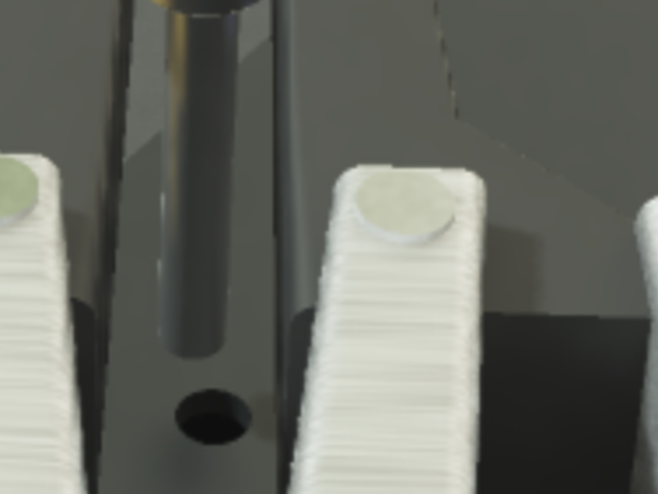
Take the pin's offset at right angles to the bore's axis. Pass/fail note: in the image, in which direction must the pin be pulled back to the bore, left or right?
Right
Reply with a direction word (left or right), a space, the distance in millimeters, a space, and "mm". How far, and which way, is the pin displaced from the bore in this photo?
left 2 mm
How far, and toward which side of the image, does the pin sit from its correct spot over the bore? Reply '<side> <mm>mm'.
left 2mm
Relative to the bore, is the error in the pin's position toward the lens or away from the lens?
Away from the lens
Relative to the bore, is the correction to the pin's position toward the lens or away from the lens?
Toward the lens
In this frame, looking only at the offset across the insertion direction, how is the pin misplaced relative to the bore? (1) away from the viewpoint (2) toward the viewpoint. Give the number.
1
